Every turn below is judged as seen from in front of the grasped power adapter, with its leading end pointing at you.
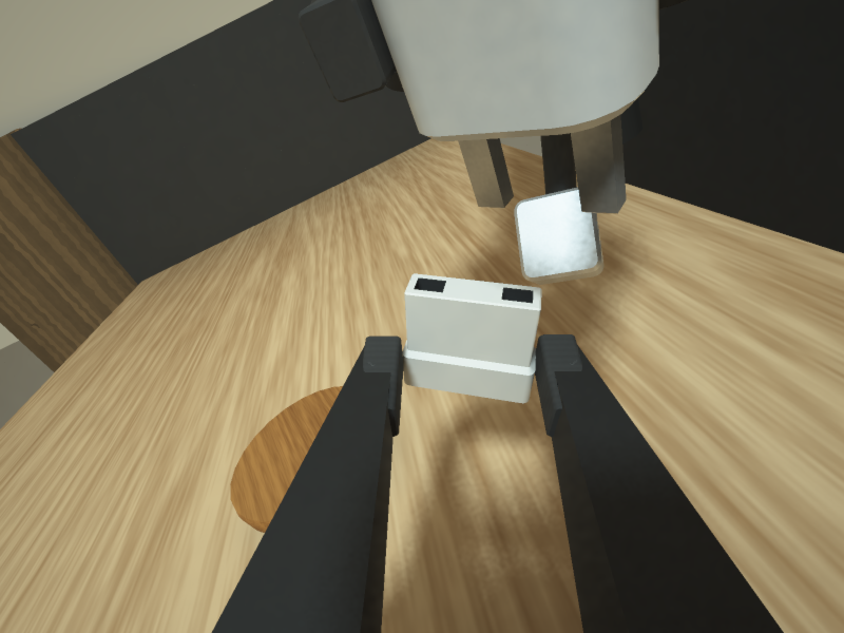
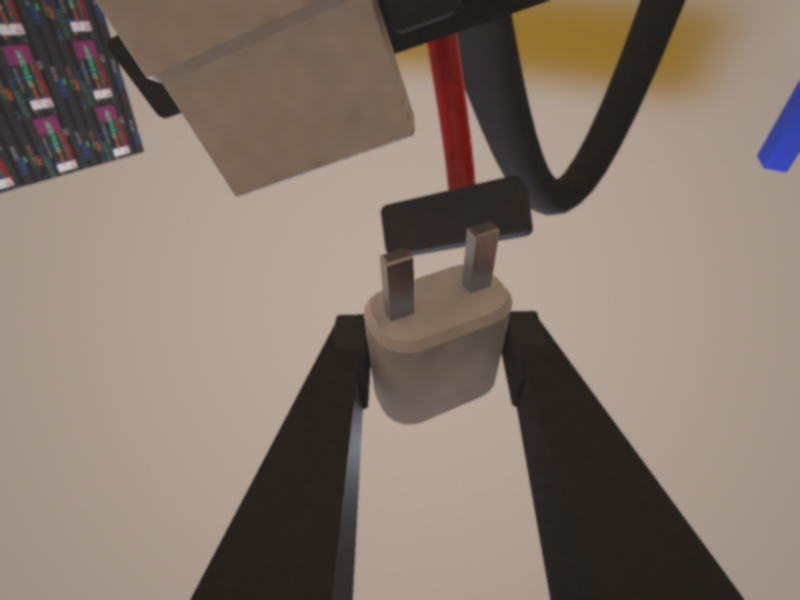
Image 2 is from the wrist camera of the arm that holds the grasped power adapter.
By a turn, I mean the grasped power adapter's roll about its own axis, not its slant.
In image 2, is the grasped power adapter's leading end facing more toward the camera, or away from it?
Toward
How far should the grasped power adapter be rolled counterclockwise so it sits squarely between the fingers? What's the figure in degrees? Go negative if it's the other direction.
-24
